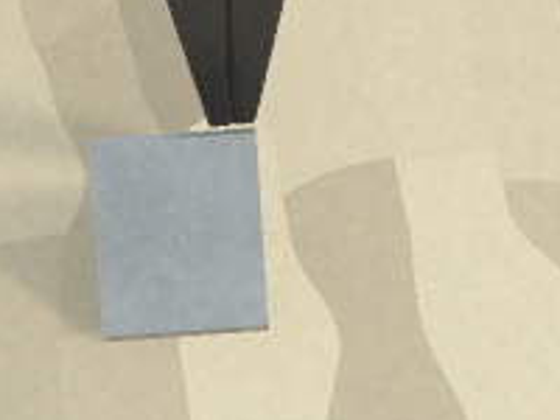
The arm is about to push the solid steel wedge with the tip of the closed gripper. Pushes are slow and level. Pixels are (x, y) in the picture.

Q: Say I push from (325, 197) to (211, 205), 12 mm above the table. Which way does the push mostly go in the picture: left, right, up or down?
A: left

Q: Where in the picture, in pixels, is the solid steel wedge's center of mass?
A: (178, 231)

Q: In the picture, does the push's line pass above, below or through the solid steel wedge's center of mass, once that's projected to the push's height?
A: Above it

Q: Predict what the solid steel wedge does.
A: It slides, and turns counterclockwise by about 25° (seen from above).
